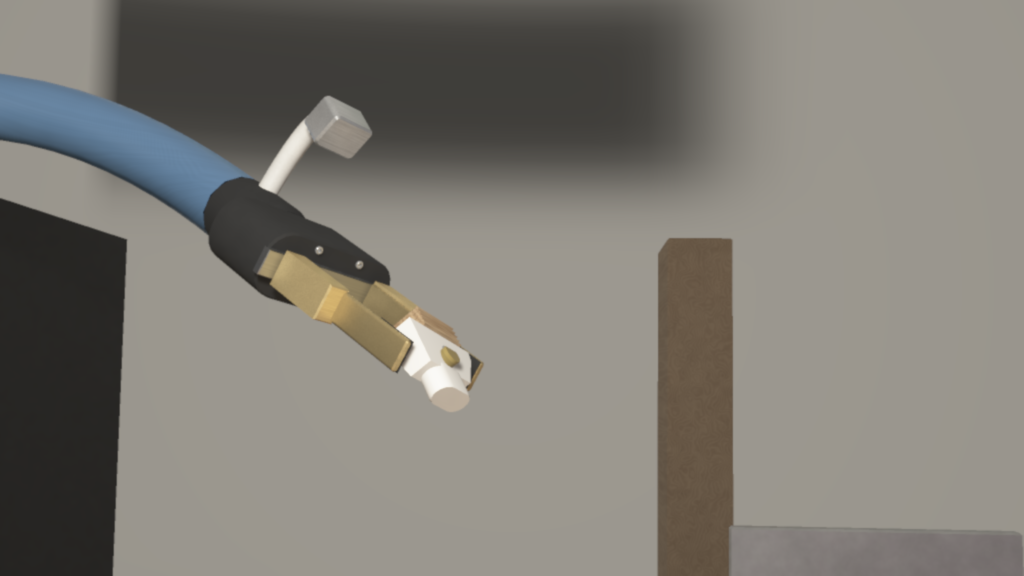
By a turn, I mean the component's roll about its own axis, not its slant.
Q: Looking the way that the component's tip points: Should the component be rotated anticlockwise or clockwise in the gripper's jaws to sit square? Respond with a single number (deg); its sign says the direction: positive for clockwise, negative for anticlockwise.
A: 8
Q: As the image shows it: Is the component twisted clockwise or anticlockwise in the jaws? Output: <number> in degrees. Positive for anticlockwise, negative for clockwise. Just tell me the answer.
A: -8
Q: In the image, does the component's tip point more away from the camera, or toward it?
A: toward
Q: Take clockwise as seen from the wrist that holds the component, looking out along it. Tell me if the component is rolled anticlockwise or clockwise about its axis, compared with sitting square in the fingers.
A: anticlockwise
